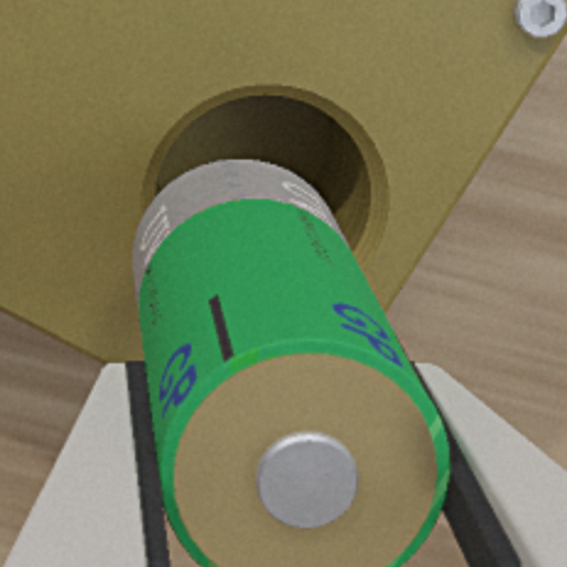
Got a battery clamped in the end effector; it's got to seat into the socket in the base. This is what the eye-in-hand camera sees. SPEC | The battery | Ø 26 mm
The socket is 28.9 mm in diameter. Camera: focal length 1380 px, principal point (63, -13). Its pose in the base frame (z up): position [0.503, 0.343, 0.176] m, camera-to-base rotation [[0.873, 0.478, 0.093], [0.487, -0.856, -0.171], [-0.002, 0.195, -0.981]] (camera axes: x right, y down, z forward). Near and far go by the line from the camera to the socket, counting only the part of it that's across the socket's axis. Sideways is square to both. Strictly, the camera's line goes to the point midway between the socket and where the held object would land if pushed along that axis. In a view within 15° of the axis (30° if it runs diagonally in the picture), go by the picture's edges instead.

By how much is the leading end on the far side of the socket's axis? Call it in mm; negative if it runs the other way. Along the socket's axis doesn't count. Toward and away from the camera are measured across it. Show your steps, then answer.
Leading end at (236, 257), socket at (264, 204)
Gap along the axis ≈ 11.4 mm
Pushed straight in, it lands at (226, 224)
Its miss has a component of 6.4 px farther from the camera
Scale that way ≈ 7.15 px/mm
Offset = 6.4 / 7.15 = 0.9 mm
Final answer: 0.9
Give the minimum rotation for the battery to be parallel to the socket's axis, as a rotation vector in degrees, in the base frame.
[0, 0, 0]
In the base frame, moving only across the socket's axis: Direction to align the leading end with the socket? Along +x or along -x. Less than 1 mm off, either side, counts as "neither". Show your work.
Move right ≈ 5.7 mm, along [0.65, 0.76, 0.00]
Move farther from the camera ≈ -0.9 mm, along [0.76, -0.65, 0.00]
x: 5.7 × 0.65 + -0.9 × 0.76 = 3.0 mm
Final answer: +x
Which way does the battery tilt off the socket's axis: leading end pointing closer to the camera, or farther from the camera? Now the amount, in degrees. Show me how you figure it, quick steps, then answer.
If it were straight, the battery would be seen about 23° from end-on
It's seen about 23° from end-on
Its tail end leans 23 - 23 = 0°
Final answer: 0°
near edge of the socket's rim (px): (229, 105)
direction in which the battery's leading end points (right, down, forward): [0.00, -0.20, 0.98]
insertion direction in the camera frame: [0.00, -0.19, 0.98]
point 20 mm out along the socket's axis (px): (288, 263)
